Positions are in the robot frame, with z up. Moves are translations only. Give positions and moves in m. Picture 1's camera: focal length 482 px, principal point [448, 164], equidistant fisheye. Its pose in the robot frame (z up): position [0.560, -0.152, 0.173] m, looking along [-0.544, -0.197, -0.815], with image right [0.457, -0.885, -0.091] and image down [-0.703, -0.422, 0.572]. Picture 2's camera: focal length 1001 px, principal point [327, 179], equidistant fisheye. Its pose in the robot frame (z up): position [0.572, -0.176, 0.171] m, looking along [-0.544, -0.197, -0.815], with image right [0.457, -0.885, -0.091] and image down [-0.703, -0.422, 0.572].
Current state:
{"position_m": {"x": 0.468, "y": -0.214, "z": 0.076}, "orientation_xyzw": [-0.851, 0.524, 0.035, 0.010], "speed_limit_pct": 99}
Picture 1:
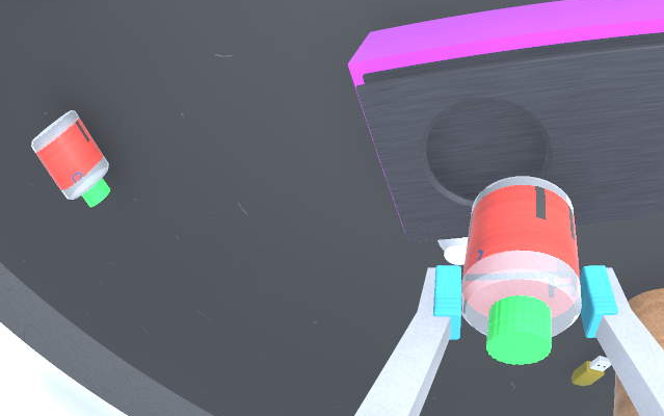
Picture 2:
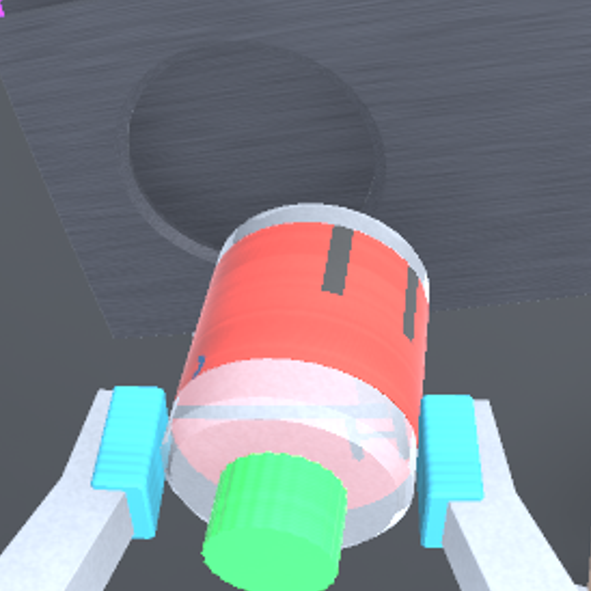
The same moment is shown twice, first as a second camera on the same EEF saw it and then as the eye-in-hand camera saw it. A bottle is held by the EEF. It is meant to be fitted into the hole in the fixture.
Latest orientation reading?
[-0.851, 0.524, 0.035, 0.010]
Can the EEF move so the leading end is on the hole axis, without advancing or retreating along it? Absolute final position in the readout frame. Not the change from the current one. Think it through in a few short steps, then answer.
Now at {"x": 0.468, "y": -0.214, "z": 0.076}
Move by {"x": 0.007, "y": 0.019, "z": 0.000}
x: 0.468 + 0.007 = 0.475
y: -0.214 + 0.019 = -0.195
z: 0.076 + 0.000 = 0.076
=> {"x": 0.475, "y": -0.195, "z": 0.076}
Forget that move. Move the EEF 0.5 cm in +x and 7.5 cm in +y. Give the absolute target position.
{"x": 0.473, "y": -0.139, "z": 0.076}
